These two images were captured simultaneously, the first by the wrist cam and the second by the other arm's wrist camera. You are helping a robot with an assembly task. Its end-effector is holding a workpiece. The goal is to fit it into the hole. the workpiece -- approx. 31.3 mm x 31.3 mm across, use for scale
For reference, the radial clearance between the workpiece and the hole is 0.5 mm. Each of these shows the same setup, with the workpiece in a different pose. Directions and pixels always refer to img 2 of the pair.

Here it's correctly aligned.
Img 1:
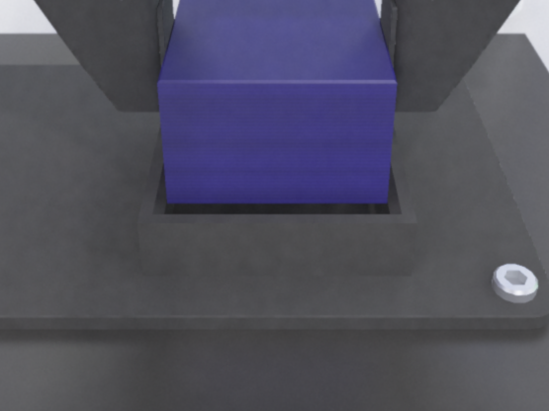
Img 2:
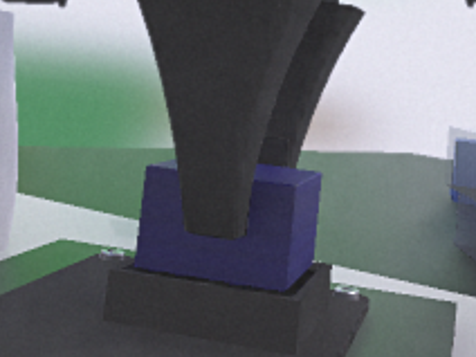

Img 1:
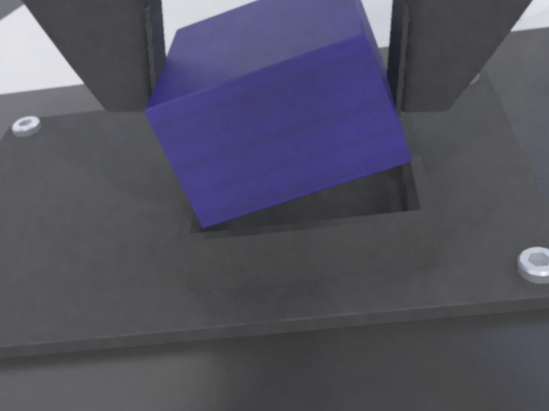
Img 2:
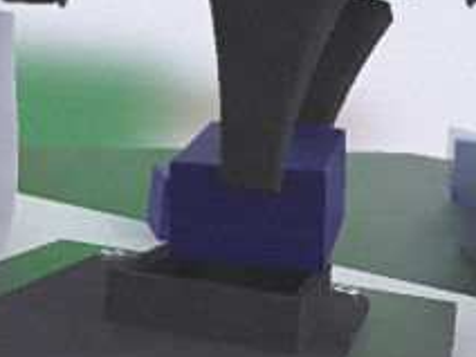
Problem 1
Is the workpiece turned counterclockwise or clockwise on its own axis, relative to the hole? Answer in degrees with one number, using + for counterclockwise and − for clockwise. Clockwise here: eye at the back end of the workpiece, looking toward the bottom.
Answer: 1.5
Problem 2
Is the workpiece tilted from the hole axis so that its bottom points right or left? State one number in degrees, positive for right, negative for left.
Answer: 5.9
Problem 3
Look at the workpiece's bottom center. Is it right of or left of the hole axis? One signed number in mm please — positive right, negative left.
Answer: 7
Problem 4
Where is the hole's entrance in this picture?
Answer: (228, 266)
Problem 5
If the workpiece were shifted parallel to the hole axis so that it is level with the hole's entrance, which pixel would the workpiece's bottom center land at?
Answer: (259, 270)

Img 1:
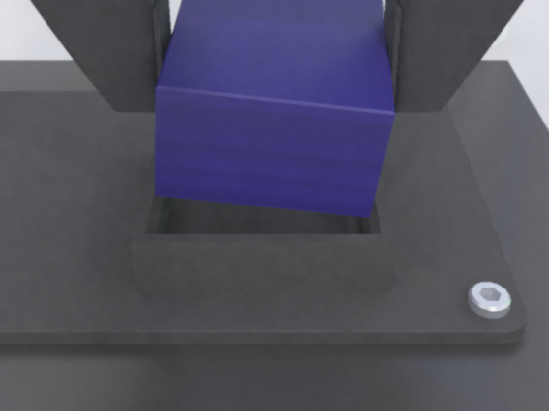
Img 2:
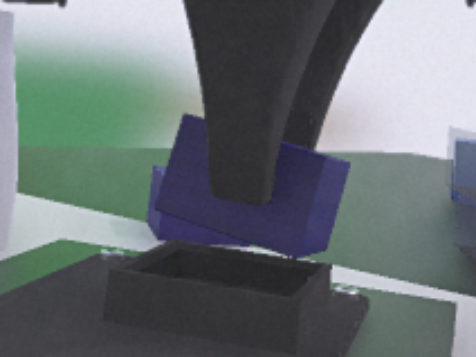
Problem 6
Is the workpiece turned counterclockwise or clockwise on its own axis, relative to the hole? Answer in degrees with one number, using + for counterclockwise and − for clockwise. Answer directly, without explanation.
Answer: -2.7
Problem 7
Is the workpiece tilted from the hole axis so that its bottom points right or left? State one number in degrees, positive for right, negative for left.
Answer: -10.7
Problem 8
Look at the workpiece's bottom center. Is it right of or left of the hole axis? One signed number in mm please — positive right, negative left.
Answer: 3
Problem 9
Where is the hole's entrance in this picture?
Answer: (228, 266)
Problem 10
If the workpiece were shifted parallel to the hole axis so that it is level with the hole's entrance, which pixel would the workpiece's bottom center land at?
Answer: (240, 267)

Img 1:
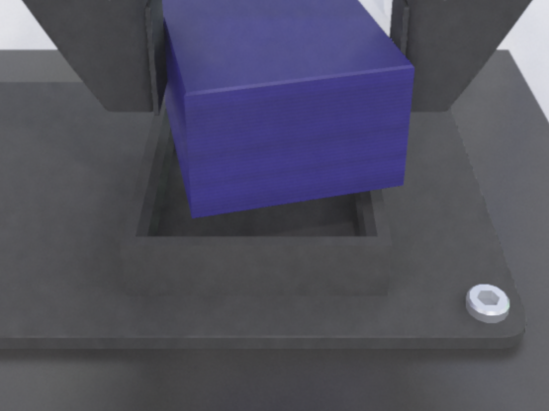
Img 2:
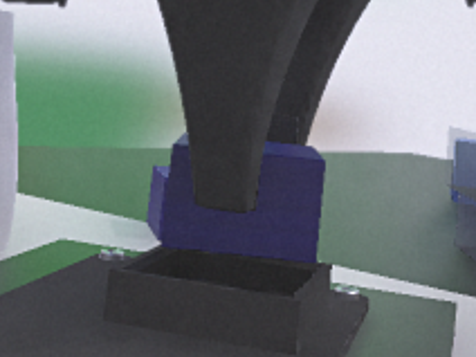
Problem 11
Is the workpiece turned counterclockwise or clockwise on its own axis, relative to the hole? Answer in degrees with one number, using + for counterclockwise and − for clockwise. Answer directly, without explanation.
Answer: 13.9
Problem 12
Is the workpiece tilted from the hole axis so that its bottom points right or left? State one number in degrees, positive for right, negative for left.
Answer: 0.0
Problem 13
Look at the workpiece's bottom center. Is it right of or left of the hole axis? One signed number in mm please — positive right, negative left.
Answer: 2
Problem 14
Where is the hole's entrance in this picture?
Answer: (228, 266)
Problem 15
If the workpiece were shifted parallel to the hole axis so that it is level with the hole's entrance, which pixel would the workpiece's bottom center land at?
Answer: (236, 265)

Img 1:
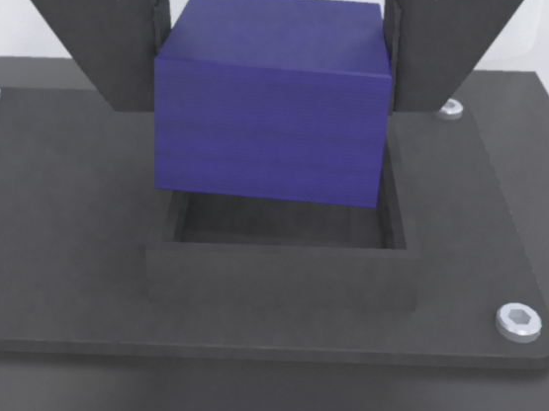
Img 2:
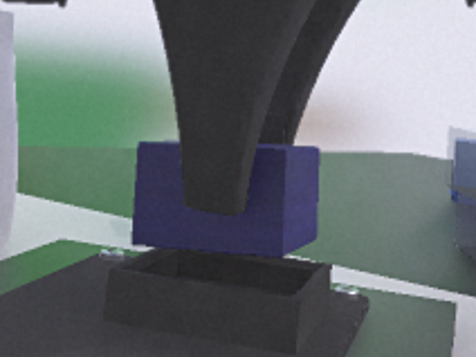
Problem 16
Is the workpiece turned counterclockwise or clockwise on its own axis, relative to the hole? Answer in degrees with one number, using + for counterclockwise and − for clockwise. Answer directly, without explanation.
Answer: -2.7
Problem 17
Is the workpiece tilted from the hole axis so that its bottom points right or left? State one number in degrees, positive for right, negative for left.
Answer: 3.6
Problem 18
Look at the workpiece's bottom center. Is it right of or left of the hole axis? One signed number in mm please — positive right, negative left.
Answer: 0
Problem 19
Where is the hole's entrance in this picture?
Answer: (228, 266)
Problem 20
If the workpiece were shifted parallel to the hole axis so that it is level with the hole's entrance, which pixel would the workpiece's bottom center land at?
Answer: (226, 268)
